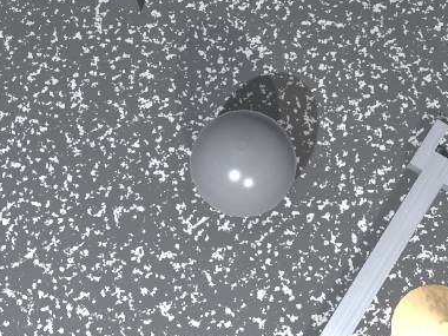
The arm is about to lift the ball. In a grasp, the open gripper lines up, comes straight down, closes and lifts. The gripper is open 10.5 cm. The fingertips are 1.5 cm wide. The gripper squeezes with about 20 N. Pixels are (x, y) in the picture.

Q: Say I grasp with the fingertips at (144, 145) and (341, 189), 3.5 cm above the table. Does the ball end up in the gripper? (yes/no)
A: yes
